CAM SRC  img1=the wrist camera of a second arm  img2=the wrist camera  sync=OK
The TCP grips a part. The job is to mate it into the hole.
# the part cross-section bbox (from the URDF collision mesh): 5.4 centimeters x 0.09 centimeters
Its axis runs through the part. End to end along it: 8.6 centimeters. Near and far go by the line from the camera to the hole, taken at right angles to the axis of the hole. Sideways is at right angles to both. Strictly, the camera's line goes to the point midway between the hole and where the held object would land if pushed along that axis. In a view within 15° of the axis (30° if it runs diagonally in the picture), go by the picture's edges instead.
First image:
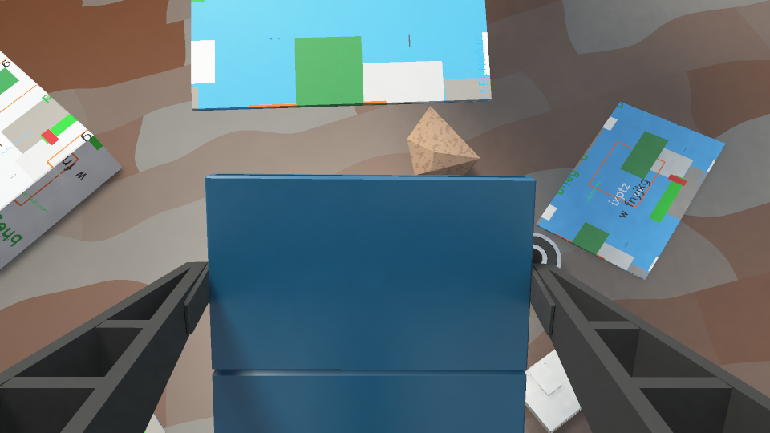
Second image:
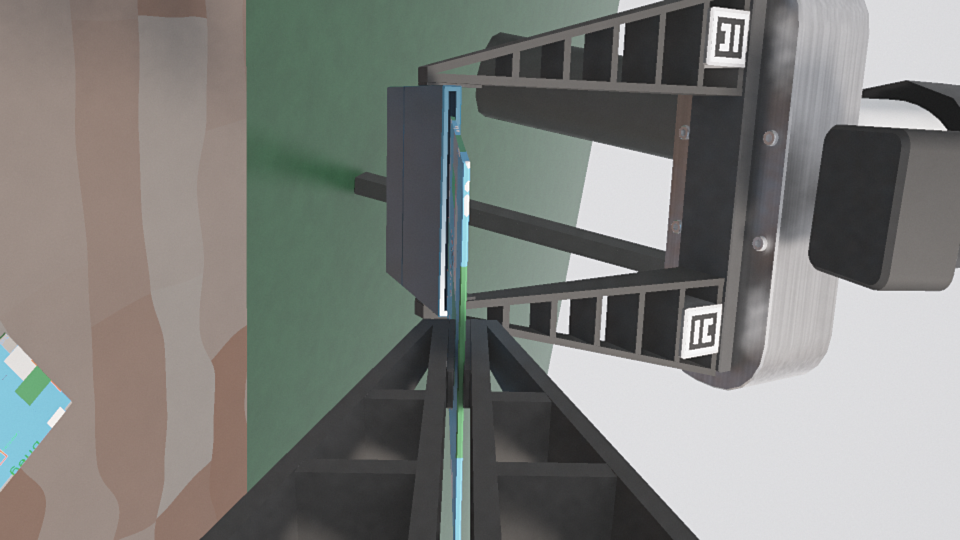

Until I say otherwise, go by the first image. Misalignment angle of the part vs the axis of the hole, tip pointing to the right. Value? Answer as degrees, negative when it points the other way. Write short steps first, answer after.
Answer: Tip at x=342, y=105
10 mm back along its center line: x=341, y=53
If it were straight, that would be at x=342, y=48
The difference has a component of 2.2 px to the left
At about 5.55 px/mm, that's 2.2 / 5.55 = 0.4 mm
Its tail end leans asin(0.4 / 10) = 2° that way, so its tip points to the right
Answer: +2
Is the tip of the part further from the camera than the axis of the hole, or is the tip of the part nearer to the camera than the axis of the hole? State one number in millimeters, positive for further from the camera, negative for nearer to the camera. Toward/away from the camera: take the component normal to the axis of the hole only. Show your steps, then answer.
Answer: The first image: tip at x=342, y=105, hole at x=371, y=175
The second image: tip at x=450, y=233, hole at x=450, y=204
Let g be the gap along the axis, d the offset away from the first image's camera, and s the offset to the right in the first image
s ≈ -5.2 mm
In the first image it looks 12.6 mm out along the axis: 0.99 g + 0.1 d = 12.6
In the second image it looks 2.6 mm out along the axis: 0.34 g - 0.87 d - 0.36 s = 2.6
Solving: g = 12.3 mm, d = 4.0 mm
Answer: +4.0
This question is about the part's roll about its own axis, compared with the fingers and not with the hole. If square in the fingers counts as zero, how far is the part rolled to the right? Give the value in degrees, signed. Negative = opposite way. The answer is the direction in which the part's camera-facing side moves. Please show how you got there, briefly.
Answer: Across its tip, its midline runs from x=200, y=110 to x=483, y=101
Square in the fingers, that would run from x=200, y=110 to x=483, y=101
So it's rolled about 0°
Answer: 0
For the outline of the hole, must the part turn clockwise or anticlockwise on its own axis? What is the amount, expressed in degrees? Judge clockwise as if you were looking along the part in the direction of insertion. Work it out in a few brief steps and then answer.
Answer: Across its tip, its midline runs from x=200, y=110 to x=483, y=101
Matched to the hole, that would run from x=200, y=110 to x=483, y=100
So it's rolled about 1° anticlockwise
Answer: Clockwise, 1°
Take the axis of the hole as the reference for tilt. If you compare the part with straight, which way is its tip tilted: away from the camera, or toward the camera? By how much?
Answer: Toward the camera, 17 degrees
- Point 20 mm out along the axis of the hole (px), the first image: x=372, y=60
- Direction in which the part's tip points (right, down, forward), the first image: [0.04, 0.99, -0.14]
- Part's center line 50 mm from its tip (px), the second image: x=455, y=292
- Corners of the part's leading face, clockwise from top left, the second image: x=450, y=122, x=454, y=122, x=450, y=336, x=446, y=336
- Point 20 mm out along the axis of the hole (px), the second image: x=477, y=215
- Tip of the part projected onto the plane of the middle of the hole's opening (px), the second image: x=434, y=225
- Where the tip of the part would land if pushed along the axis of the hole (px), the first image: x=342, y=173
